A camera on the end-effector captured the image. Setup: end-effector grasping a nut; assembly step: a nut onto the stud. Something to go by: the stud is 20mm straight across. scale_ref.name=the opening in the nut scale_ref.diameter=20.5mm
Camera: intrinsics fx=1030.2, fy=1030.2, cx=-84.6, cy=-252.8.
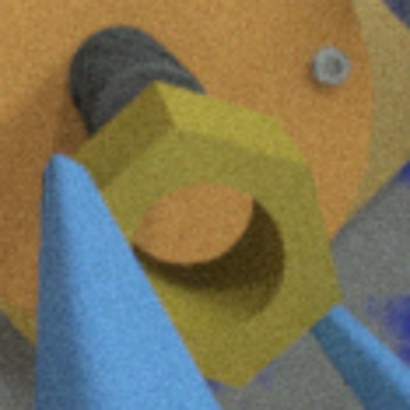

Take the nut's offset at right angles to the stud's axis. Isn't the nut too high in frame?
No

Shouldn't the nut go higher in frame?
Yes

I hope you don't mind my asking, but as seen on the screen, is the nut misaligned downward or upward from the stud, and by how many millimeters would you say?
Downward, 9.5 mm

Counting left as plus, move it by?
3.5 mm

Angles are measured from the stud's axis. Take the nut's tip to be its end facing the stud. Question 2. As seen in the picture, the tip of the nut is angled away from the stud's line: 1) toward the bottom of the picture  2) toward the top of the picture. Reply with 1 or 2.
2

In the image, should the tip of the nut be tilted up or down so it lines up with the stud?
down

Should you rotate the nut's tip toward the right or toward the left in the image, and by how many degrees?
Toward the left, 2.9°

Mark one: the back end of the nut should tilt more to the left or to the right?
right

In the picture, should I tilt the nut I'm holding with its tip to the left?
Yes
